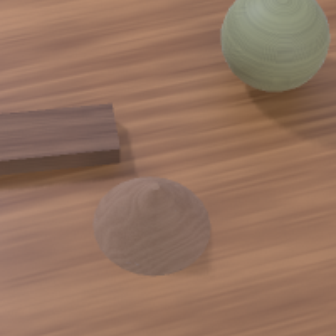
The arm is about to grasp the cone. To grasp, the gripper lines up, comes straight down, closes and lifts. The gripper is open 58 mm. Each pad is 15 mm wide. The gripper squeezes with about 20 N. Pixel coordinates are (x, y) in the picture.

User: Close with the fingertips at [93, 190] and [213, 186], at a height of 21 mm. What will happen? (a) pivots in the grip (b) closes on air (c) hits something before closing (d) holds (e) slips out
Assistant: e
